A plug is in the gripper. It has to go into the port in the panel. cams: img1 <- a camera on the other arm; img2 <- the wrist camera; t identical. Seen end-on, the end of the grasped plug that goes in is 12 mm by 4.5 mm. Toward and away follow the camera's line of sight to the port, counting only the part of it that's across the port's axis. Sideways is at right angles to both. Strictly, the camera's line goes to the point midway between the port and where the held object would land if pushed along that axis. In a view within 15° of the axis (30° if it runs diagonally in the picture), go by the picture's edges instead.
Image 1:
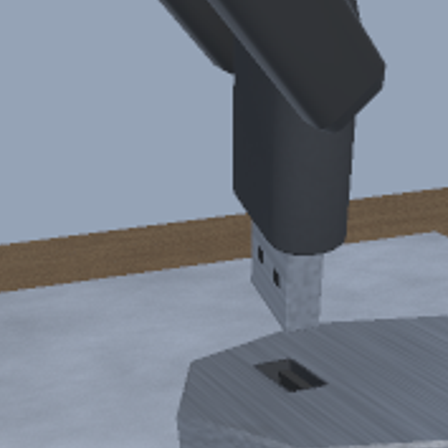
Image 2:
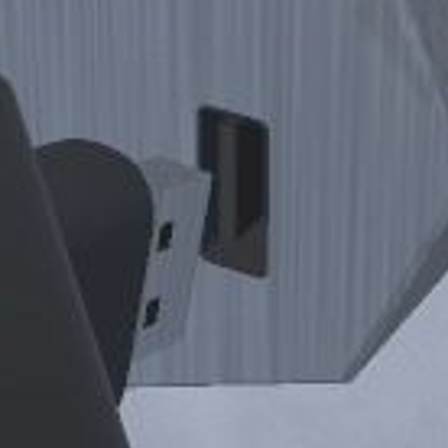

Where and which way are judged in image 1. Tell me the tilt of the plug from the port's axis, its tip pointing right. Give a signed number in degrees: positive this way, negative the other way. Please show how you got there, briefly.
Tip at (284, 305)
20 mm back along its center line: (291, 150)
If it were straight, that would be at (270, 133)
The difference has a component of 19.1 px right
At about 8.75 px/mm, that's 19.1 / 8.75 = 2.2 mm
Its tail end leans asin(2.2 / 20) = 6° that way, so its tip points left
So: -6

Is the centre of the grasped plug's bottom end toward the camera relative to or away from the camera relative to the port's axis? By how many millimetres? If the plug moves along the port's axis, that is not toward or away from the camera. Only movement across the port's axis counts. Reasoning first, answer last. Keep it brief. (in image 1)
Image 1: tip at (284, 305), port at (290, 374)
Image 2: tip at (170, 248), port at (232, 192)
Let g be the gap along the axis, d the offset away from image 1's camera, and s the offset to the right in image 1
s ≈ 0.0 mm
In image 1 it looks 8.5 mm out along the axis: 0.95 g + 0.3 d = 8.5
In image 2 it looks 5.6 mm out along the axis: 0.67 g + 0.71 d + 0.21 s = 5.6
Solving: g = 9.2 mm, d = -0.8 mm
So: toward, 0.8 mm

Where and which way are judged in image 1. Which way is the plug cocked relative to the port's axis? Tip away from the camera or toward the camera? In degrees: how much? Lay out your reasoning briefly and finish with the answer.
If it were straight, the plug would be seen about 75° from end-on
It's seen about 57° from end-on
Its tail end leans 75 - 57 = 18° toward the camera, so its tip points away from the camera
So: away, 18°

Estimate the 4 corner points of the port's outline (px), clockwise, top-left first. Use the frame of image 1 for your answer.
(254, 365), (289, 359), (327, 384), (290, 391)

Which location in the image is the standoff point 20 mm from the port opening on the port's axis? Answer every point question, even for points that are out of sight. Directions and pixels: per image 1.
(276, 213)

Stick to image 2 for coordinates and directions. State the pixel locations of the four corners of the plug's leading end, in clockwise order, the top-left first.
(155, 154), (214, 172), (184, 341), (126, 320)

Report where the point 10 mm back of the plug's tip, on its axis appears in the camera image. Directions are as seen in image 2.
(95, 277)

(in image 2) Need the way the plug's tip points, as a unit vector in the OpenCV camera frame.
[0.58, -0.12, 0.81]

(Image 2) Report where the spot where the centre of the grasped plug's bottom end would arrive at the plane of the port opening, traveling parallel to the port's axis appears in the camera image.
(236, 184)

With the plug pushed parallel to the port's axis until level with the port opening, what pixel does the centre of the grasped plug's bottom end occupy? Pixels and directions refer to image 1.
(290, 376)
